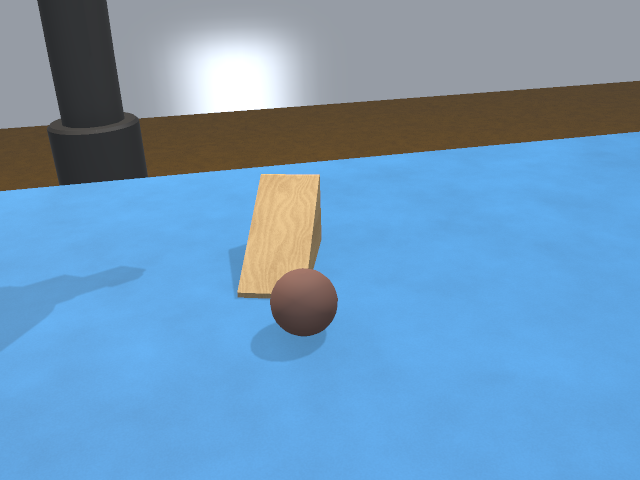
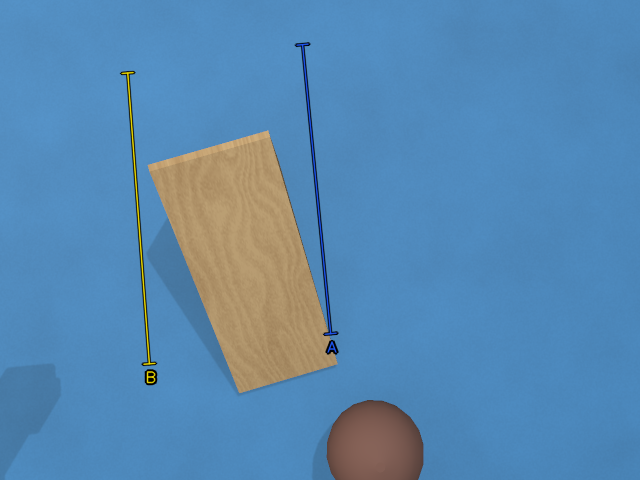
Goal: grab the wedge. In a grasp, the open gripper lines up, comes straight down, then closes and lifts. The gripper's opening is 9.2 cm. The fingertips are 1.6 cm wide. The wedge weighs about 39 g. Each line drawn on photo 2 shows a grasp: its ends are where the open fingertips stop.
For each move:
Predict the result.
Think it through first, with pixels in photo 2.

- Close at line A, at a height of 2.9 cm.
Open fingertips: [302, 44] and [330, 333]
Way in: clear.
The fingers overlap it by 0.1 cm from their tips.
They meet a corner or a slope.
That's too steep for friction to hold.
Answer: It slips out as the fingers close.
